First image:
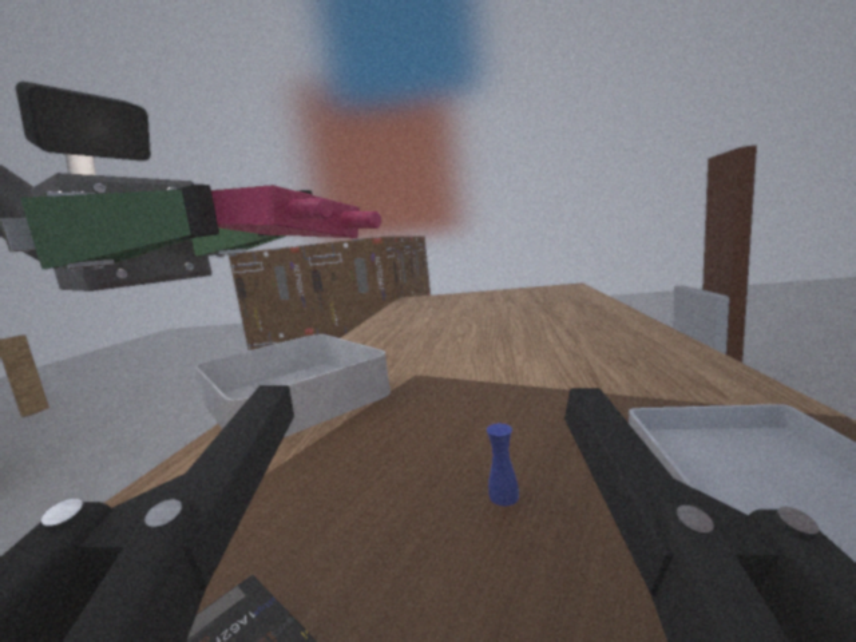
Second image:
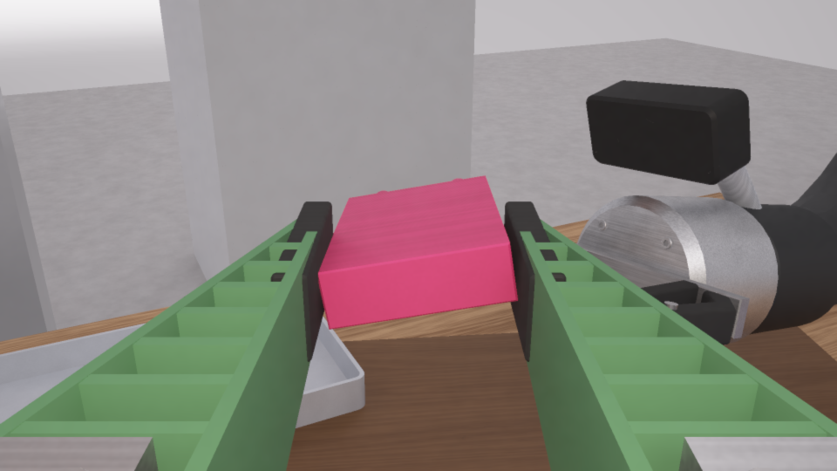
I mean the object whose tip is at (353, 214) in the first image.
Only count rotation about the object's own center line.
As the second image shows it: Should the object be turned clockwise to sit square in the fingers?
yes
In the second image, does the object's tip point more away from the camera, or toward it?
away
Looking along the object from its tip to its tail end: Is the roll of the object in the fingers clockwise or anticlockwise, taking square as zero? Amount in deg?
10 degrees clockwise
